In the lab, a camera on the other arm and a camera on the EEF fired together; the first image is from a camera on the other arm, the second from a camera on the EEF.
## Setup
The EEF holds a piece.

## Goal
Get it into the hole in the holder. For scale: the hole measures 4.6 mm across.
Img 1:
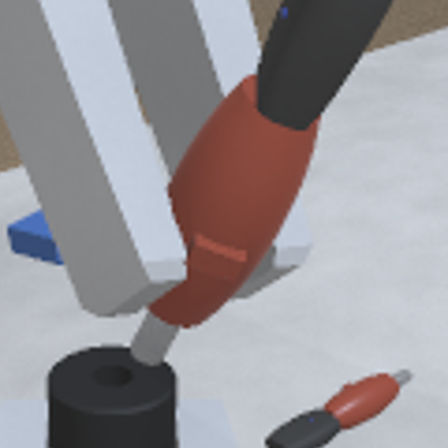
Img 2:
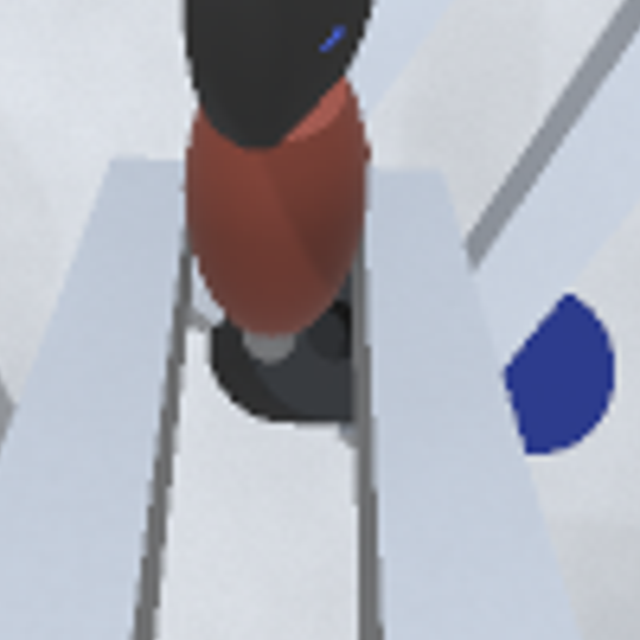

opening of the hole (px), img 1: [112, 375]
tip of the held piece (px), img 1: [146, 352]
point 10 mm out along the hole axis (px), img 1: [112, 292]
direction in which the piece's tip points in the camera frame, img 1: [-0.33, 0.68, 0.65]
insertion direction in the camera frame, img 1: [0.00, 0.88, 0.48]
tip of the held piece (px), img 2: [270, 337]
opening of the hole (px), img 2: [335, 330]
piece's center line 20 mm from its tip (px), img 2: [275, 201]
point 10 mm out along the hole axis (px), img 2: [363, 323]
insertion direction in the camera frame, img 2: [-0.14, 0.21, 0.97]
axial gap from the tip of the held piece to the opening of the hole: 0.9 mm
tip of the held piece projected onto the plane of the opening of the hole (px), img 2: [268, 337]
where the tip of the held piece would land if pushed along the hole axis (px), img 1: [146, 359]
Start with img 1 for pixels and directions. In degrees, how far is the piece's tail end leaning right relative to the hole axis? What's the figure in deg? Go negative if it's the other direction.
20
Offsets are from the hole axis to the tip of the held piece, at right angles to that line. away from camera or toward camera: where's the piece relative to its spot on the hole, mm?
away from camera, 3.6 mm
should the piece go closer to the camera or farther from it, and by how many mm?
closer to the camera, 3.6 mm
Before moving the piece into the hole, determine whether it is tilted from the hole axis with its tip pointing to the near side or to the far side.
far side
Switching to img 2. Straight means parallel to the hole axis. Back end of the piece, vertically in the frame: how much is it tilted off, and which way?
23°, up
